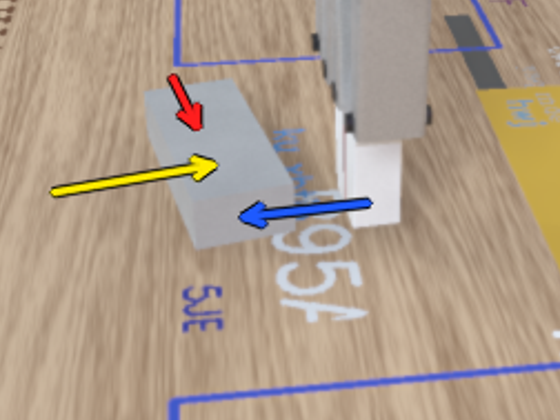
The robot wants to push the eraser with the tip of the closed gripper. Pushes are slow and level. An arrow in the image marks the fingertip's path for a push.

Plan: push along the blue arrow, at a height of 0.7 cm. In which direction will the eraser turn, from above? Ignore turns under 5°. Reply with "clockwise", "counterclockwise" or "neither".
clockwise
